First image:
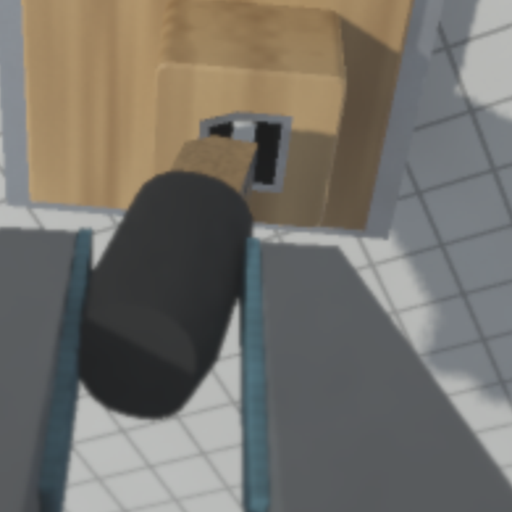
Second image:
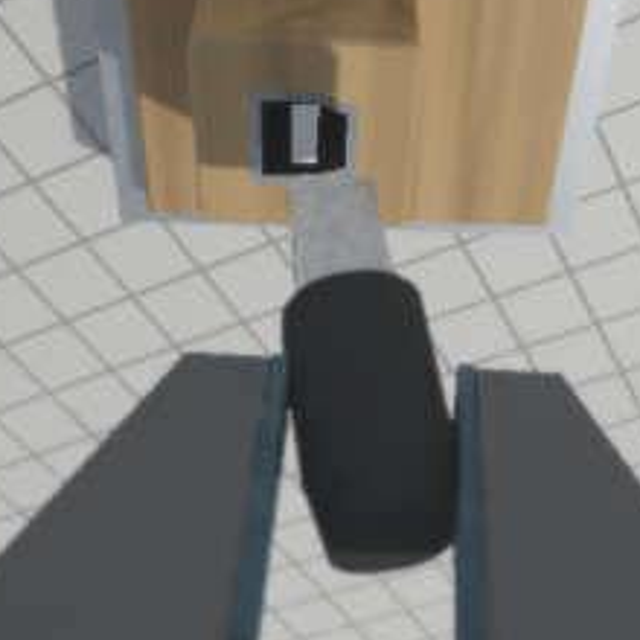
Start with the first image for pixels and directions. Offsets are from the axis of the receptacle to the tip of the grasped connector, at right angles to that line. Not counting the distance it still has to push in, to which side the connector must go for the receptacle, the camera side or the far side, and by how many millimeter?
To the far side, 2.1 mm.

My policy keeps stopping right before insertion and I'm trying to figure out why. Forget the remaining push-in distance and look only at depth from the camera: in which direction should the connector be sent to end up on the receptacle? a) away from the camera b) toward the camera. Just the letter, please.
a

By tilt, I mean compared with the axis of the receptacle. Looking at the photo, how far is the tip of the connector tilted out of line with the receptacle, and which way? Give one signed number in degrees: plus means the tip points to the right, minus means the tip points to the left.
9°

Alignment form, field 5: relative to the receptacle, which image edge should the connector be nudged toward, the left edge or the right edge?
Right edge

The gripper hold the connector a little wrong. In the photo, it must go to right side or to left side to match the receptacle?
Right side

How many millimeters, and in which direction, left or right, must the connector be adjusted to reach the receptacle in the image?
2.4 mm, right

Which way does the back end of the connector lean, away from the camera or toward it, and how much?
Toward the camera, 11 degrees.

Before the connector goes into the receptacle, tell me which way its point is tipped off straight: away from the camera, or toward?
Away

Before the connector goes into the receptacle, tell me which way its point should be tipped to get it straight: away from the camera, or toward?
Toward
